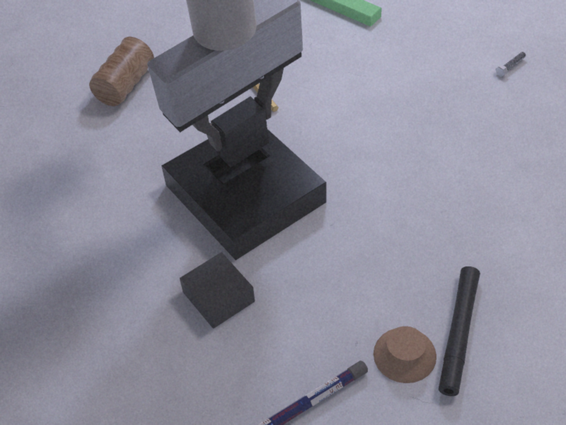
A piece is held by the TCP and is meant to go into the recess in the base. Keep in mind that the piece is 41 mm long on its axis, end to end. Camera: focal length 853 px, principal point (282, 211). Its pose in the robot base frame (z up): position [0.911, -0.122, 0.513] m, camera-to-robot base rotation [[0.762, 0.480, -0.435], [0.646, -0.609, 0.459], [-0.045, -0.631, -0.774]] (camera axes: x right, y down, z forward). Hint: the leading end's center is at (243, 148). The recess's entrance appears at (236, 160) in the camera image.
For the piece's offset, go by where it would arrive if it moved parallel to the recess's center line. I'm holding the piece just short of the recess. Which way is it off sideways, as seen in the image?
Right.
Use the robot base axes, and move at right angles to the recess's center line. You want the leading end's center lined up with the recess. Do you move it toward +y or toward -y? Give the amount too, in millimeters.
4.1 mm -y
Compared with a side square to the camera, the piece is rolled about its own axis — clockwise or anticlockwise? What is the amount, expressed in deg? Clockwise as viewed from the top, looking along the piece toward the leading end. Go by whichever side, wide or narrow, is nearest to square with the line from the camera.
29 degrees anticlockwise
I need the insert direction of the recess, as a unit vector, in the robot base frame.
[0.00, 0.00, -1.00]
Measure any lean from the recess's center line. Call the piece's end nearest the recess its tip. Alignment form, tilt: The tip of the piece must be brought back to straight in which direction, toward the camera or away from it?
The tip must be brought back 6° toward the camera.
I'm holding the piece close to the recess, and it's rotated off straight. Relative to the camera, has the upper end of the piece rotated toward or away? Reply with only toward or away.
toward
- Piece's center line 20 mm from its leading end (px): (240, 132)
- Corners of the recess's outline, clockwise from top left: (206, 164), (249, 139), (267, 155), (223, 181)
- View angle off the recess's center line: 43 degrees
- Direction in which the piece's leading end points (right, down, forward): [0.06, 0.55, 0.83]
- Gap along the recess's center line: 12.0 mm
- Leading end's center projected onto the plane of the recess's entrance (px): (244, 159)
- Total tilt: 6 degrees
